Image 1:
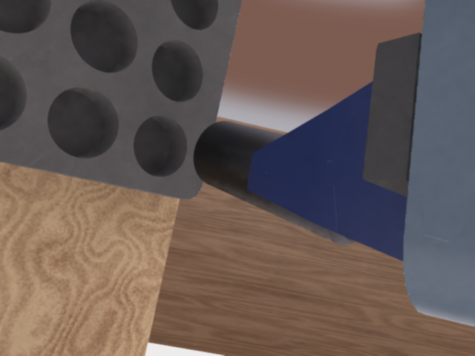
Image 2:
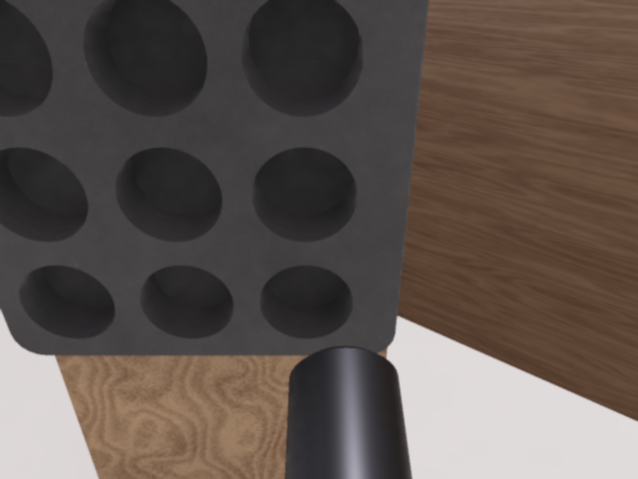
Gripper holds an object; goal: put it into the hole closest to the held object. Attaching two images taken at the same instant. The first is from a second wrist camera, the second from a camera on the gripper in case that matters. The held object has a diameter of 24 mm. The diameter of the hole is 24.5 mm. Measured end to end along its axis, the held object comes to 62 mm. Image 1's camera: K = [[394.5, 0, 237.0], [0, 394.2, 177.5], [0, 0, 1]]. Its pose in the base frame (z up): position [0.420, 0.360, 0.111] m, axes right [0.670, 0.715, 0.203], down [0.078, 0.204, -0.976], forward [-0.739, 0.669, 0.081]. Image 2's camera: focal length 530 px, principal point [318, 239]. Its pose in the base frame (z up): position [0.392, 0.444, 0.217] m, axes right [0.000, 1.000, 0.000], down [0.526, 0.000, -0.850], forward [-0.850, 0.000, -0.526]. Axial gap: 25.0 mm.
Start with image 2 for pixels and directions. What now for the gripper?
Swing the object's tail end 10° towards the camera, pivoting on its tip. Shift the object 9 mm left. Then push it straight in.
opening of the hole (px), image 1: [161, 146]
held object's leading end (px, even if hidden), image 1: [218, 152]
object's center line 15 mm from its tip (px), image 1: [244, 161]
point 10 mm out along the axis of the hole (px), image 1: [175, 146]
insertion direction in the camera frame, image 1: [-0.67, -0.08, 0.74]
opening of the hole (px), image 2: [306, 303]
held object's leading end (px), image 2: [343, 373]
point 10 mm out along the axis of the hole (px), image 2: [305, 329]
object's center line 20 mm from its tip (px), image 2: [347, 461]
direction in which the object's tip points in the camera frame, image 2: [0.00, -0.67, 0.74]
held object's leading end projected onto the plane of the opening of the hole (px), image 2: [339, 302]
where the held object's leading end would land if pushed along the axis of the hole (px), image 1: [179, 151]
